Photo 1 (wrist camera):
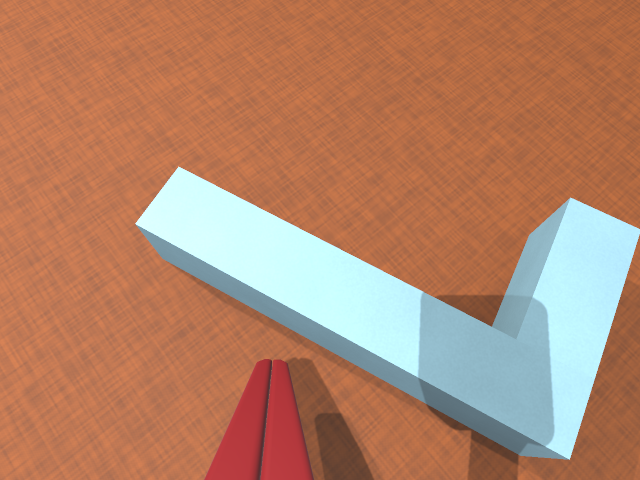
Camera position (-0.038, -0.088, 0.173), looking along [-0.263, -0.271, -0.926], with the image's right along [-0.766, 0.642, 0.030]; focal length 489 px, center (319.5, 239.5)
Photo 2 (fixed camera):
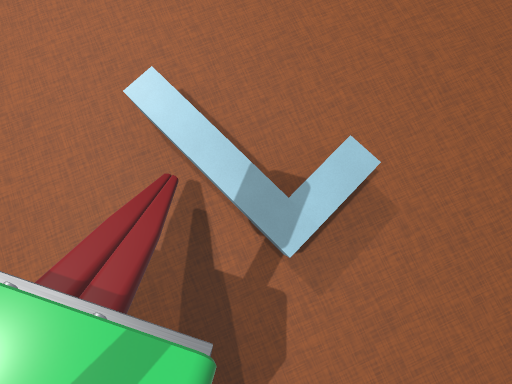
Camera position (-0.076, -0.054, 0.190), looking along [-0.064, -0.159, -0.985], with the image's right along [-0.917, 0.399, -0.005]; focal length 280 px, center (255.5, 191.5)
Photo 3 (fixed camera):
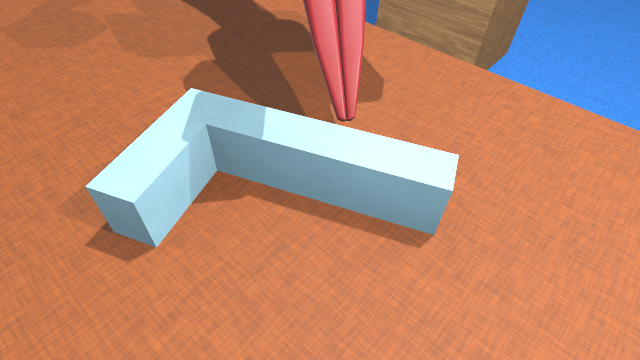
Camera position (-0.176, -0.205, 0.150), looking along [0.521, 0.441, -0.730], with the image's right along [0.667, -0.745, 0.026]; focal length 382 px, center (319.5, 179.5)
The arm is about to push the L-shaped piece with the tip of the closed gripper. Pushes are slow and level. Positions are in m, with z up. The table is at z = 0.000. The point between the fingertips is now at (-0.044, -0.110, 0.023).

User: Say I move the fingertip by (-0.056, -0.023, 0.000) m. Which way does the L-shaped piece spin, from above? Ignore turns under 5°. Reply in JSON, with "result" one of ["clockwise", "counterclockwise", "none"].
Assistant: {"result": "clockwise"}
